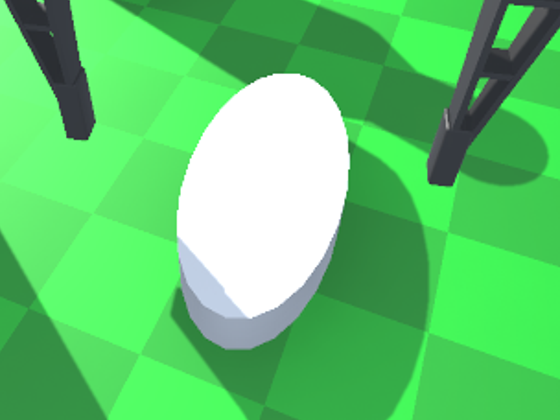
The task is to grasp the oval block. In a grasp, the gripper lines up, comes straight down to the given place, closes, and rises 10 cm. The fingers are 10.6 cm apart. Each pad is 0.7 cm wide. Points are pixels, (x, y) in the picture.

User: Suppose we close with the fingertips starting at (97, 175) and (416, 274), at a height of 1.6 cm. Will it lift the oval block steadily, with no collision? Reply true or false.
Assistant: true
